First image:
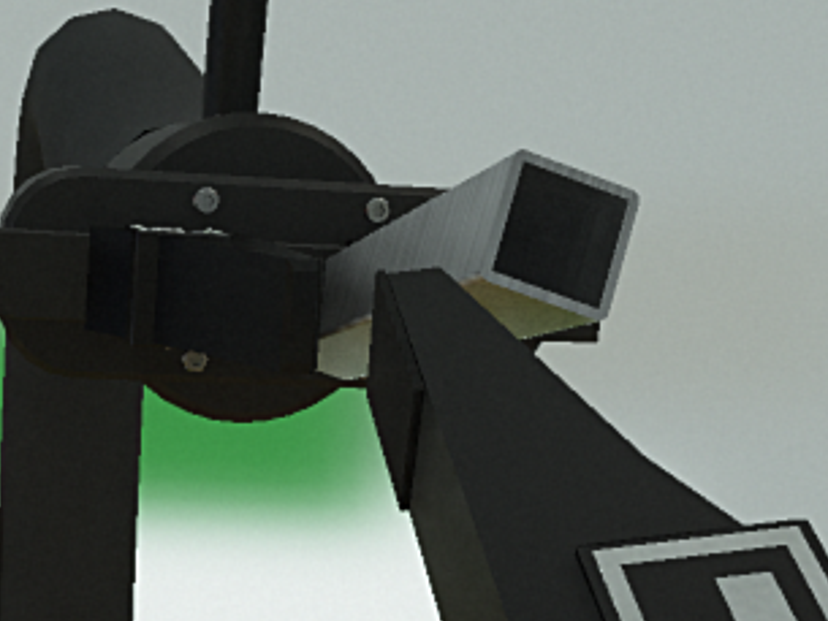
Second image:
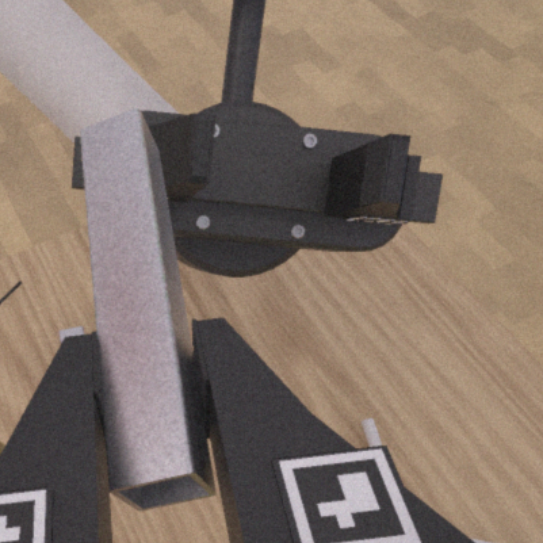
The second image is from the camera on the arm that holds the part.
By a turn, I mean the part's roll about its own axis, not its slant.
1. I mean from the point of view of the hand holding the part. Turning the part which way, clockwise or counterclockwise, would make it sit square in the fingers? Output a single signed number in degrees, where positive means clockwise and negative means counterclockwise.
17
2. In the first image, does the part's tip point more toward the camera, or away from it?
Toward
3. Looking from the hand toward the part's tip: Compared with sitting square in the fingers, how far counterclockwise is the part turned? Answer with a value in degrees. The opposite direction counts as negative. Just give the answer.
17
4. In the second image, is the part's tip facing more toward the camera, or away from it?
Away
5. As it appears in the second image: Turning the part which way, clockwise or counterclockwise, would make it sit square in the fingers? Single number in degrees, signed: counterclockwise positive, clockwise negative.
-17
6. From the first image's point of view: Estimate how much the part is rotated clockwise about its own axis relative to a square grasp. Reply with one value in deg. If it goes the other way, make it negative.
17
